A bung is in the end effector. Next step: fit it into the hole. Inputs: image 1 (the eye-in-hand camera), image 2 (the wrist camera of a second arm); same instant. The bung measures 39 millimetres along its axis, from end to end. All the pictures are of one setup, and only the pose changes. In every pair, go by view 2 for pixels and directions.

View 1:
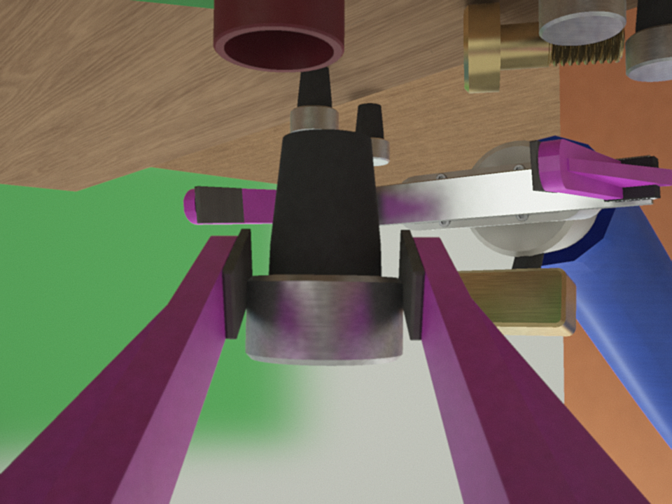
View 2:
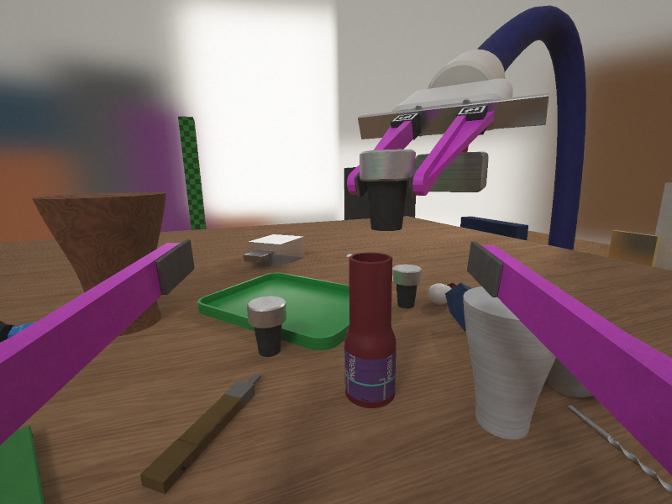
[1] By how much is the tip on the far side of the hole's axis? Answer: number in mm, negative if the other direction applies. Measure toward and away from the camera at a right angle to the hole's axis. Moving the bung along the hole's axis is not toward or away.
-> -3.1
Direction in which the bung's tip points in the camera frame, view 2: [0.02, 0.97, 0.22]

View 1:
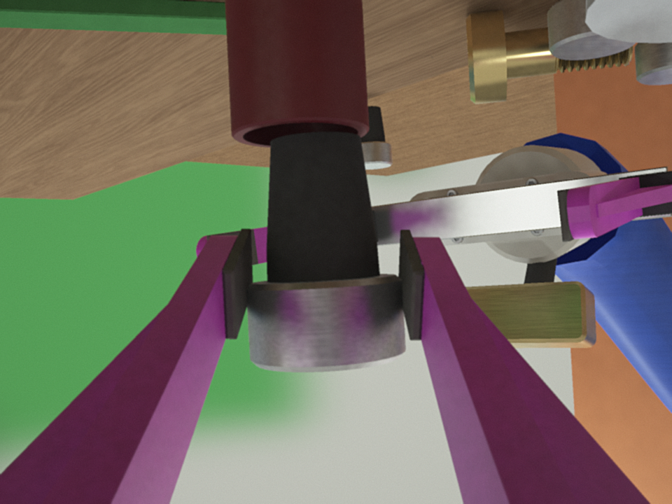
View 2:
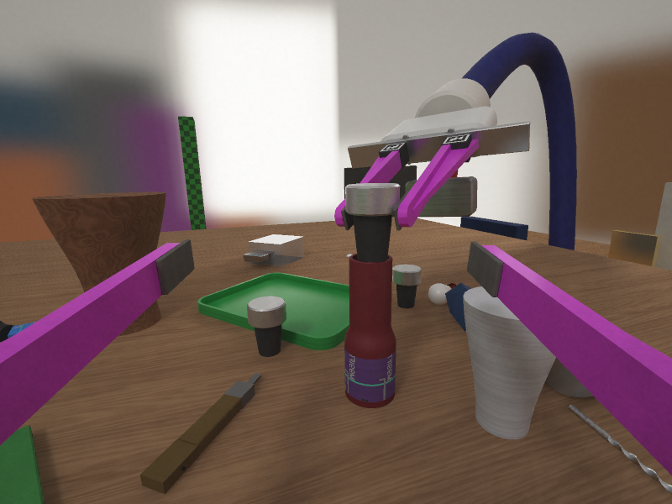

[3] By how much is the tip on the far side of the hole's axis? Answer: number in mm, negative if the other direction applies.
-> -3.7
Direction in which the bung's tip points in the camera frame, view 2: [0.03, 0.97, 0.25]

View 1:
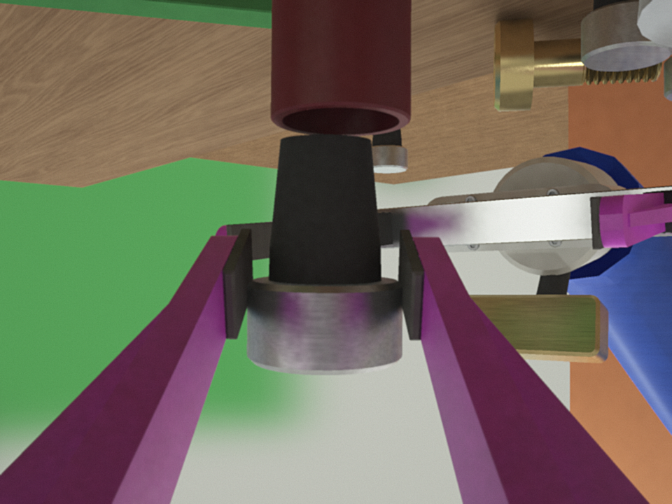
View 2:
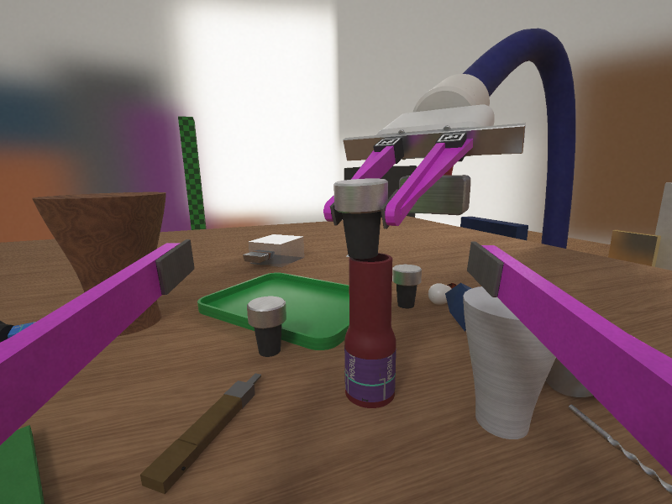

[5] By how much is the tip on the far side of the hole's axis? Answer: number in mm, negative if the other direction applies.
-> -2.7
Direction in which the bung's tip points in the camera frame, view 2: [0.06, 0.96, 0.29]

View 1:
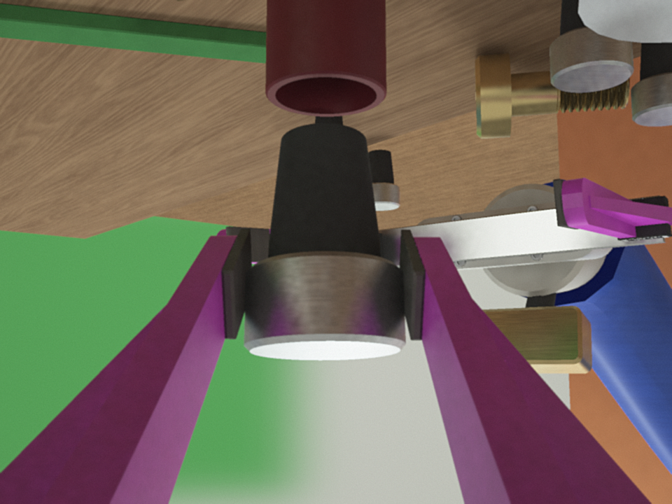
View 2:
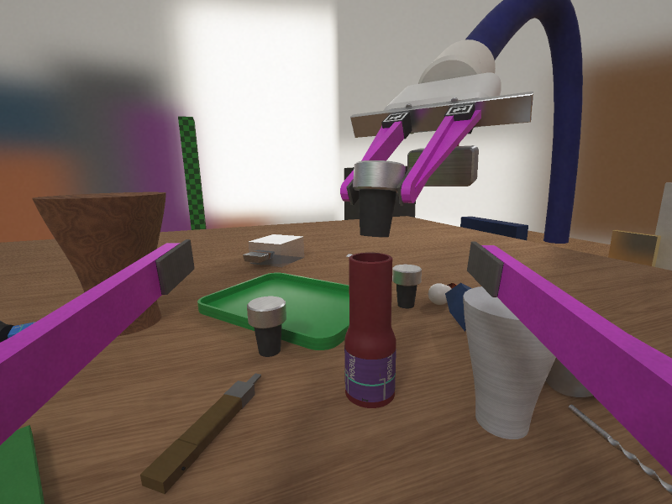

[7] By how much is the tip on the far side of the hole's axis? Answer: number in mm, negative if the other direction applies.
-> 5.1
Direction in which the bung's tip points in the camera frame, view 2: [-0.06, 0.99, 0.12]
